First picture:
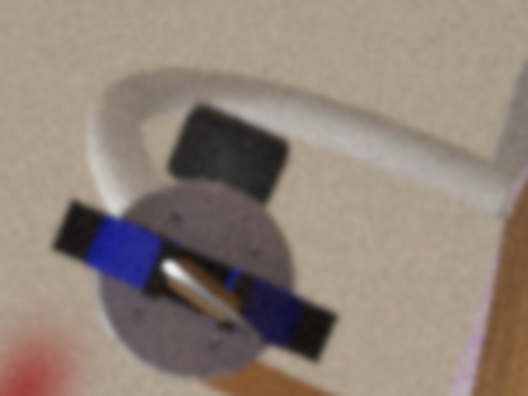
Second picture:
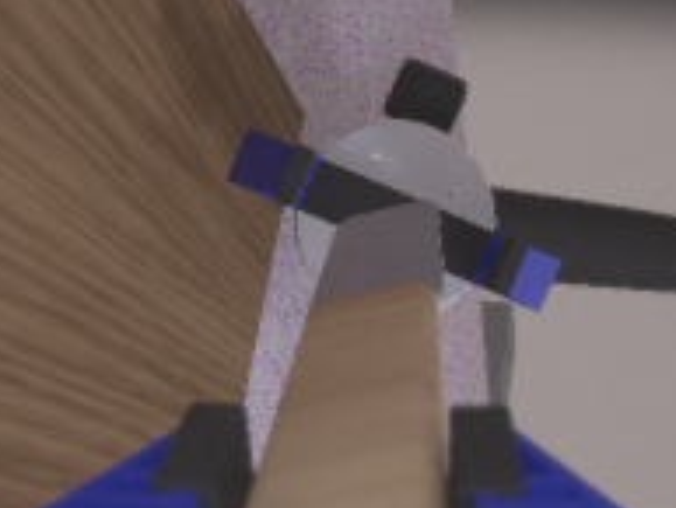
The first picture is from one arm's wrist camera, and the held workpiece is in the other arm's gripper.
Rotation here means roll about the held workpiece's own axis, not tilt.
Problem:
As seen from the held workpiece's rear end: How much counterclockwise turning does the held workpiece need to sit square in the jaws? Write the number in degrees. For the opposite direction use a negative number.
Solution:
-13
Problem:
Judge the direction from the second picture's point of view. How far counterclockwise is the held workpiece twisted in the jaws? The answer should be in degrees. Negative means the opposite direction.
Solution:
13
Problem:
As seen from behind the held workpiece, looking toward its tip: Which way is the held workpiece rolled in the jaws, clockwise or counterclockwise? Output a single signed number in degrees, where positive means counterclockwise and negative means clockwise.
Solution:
13
